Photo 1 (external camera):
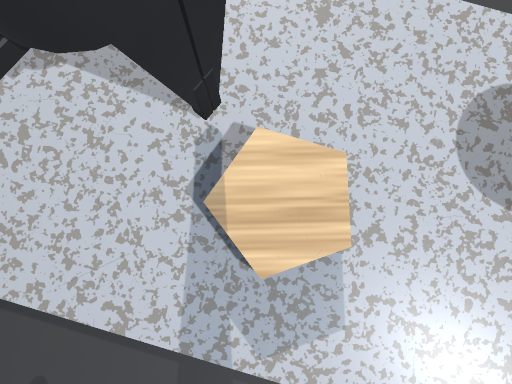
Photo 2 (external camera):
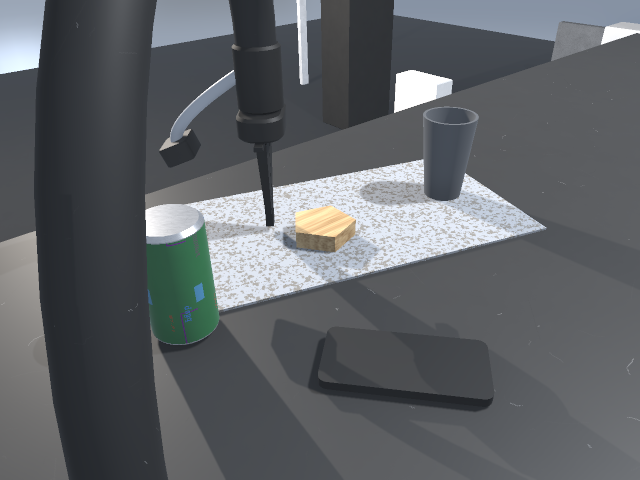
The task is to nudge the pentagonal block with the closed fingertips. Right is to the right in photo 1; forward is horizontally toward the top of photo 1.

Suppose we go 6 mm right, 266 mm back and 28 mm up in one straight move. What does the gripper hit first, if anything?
The pentagonal block
